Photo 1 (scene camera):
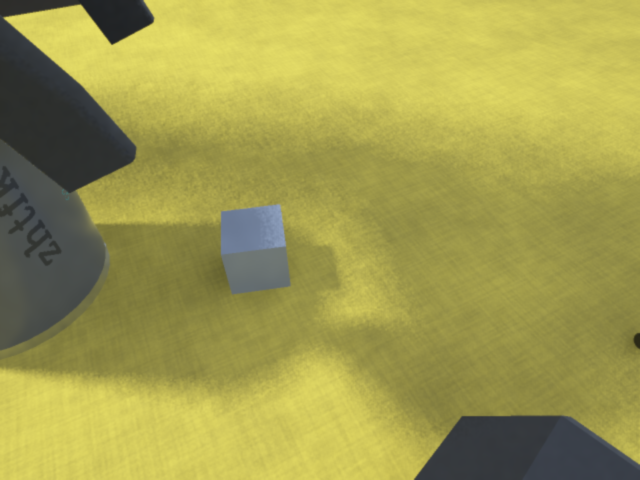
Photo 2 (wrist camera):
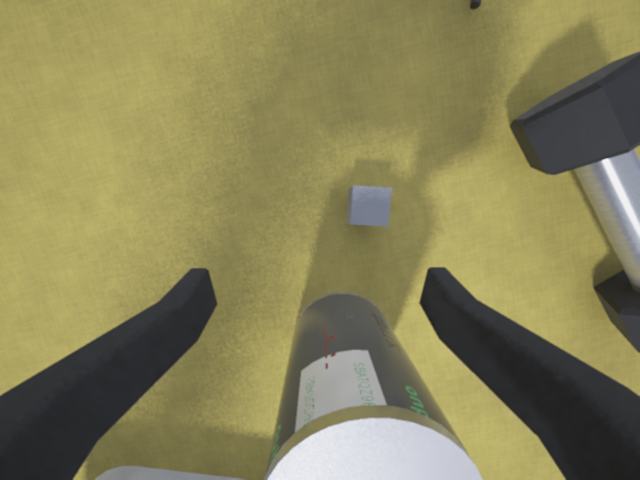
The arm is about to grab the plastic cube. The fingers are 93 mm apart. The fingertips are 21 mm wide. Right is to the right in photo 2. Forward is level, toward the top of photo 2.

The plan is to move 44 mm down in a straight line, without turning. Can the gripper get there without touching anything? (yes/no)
no
